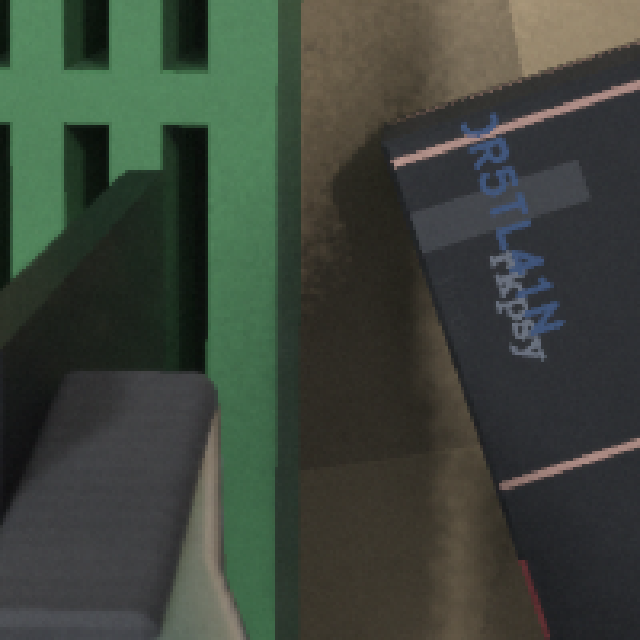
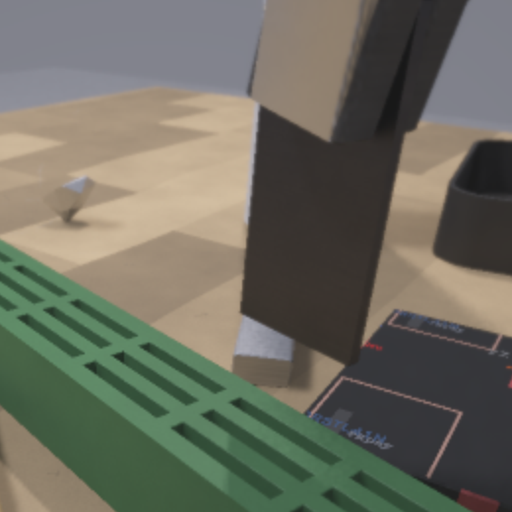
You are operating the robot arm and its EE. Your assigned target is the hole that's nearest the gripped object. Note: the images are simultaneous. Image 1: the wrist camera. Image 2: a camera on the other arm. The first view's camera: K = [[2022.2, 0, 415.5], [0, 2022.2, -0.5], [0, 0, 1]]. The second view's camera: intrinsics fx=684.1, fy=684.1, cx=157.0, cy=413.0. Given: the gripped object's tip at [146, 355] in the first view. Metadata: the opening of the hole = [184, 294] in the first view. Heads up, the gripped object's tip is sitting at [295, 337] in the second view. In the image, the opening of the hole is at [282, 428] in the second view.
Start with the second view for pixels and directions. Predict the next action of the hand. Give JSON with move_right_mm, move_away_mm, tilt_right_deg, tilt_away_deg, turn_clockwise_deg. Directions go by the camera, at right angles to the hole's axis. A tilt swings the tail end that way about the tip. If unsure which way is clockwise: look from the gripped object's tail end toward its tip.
{"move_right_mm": 0.1, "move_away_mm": 0.1, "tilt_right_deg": 0, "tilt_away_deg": 0, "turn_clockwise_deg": 0}
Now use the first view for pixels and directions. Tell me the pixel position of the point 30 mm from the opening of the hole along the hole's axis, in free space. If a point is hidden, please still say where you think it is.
[132, 383]
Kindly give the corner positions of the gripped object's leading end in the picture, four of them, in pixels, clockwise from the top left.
[127, 168], [164, 168], [164, 539], [127, 538]
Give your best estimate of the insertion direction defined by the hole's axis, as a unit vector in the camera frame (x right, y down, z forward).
[0.01, -0.06, 1.00]
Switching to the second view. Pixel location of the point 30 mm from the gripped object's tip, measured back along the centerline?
[317, 180]
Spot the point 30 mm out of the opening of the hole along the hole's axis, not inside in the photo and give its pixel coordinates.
[301, 297]
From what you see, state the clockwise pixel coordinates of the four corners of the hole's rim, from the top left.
[228, 402], [241, 396], [343, 458], [330, 465]
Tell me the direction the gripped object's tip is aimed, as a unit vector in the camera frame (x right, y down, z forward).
[-0.02, 0.84, 0.55]
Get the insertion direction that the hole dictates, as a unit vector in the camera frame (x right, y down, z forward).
[-0.02, 0.84, 0.55]
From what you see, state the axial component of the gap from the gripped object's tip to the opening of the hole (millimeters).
21.8 mm
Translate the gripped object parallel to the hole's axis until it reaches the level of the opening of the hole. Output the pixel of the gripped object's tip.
[281, 428]
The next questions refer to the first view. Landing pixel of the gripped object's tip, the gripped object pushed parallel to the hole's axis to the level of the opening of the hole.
[182, 294]
